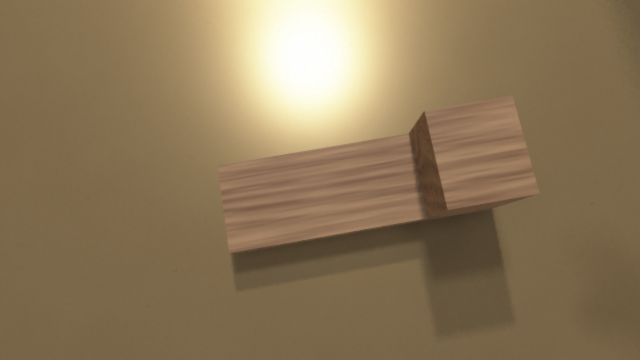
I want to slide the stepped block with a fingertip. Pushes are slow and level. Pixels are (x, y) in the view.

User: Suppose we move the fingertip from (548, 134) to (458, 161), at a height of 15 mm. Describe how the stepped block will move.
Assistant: It slides along with almost no turn.
